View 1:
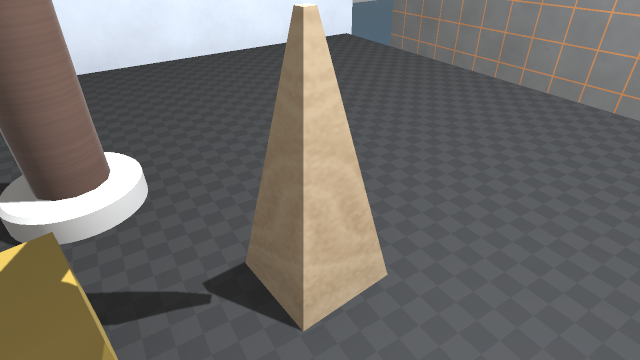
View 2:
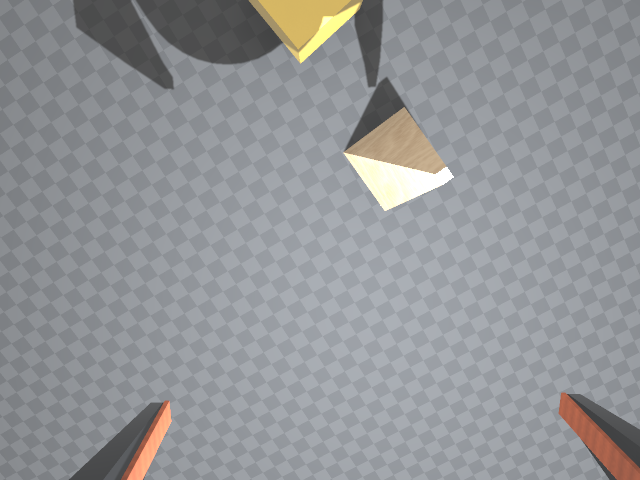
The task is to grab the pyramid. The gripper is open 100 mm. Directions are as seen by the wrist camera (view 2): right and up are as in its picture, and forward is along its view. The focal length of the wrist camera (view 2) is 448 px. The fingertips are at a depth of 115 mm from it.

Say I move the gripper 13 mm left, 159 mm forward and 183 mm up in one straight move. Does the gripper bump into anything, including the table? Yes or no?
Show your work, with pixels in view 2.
Path of the gripper's tip: [366, 406] to [318, 11]
Height above the table: 258 mm to 61 mm
Nothing is in the way.
Answer: No
